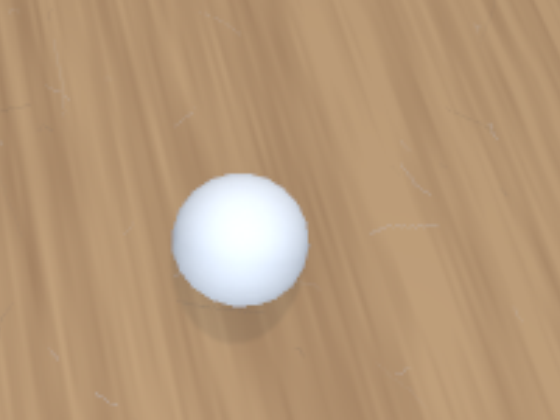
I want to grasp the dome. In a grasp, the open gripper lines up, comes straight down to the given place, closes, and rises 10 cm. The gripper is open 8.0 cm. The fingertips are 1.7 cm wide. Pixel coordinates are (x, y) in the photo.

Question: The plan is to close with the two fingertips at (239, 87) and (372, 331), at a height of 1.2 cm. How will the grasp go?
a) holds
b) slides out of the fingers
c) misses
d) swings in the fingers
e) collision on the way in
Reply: b
